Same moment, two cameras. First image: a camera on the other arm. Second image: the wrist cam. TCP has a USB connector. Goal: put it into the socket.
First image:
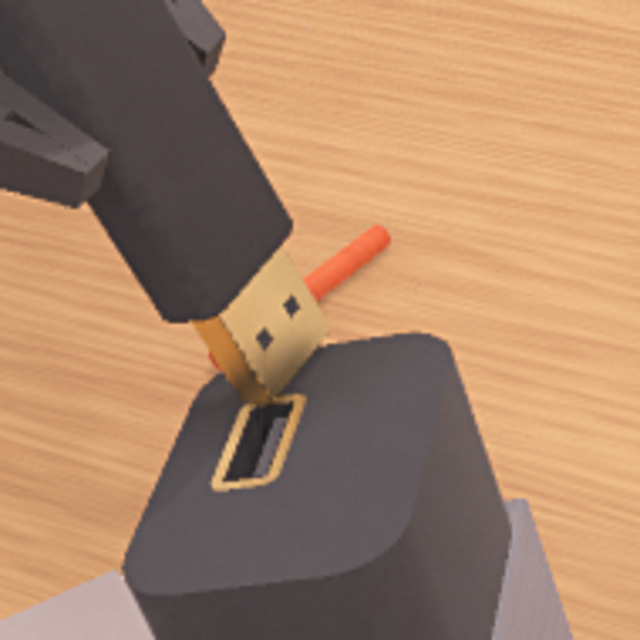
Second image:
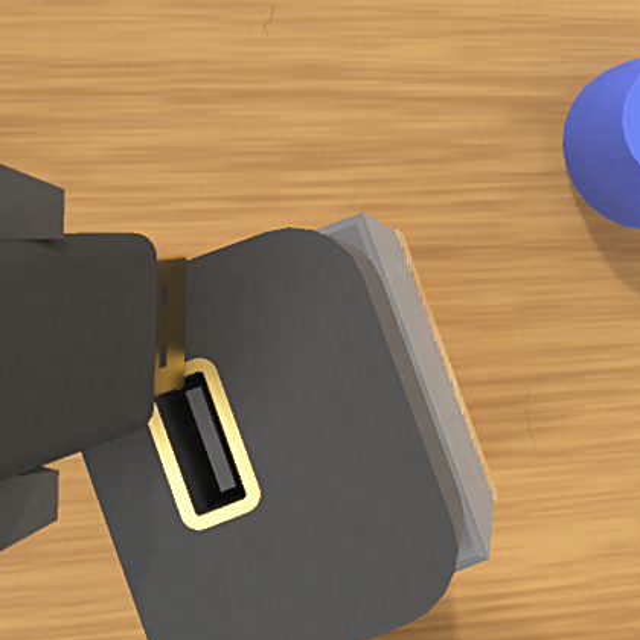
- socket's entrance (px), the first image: (259, 441)
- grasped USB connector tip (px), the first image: (288, 366)
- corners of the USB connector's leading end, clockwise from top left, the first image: (302, 331), (333, 329), (274, 403), (242, 405)
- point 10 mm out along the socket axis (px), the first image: (224, 360)
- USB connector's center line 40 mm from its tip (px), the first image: (83, 34)
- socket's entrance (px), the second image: (199, 443)
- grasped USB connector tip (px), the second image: (161, 320)
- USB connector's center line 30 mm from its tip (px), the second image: (14, 351)
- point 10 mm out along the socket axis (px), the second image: (178, 453)
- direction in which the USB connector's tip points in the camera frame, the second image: [0.02, 0.04, 1.00]
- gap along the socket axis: 0.8 mm
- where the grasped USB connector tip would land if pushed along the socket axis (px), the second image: (163, 320)
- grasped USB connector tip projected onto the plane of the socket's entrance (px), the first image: (291, 372)

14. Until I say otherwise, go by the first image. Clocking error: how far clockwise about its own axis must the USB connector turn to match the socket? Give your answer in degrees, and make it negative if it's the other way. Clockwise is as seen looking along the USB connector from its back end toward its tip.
-21

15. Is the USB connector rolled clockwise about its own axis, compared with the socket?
yes

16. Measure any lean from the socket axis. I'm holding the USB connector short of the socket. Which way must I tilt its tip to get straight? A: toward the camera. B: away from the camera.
B

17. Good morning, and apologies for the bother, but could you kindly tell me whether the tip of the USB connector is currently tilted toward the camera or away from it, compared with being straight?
Toward

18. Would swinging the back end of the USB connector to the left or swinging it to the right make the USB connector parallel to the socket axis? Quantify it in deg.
right, 9°

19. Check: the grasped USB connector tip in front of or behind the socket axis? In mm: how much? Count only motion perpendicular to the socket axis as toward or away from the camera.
behind, 10.1 mm
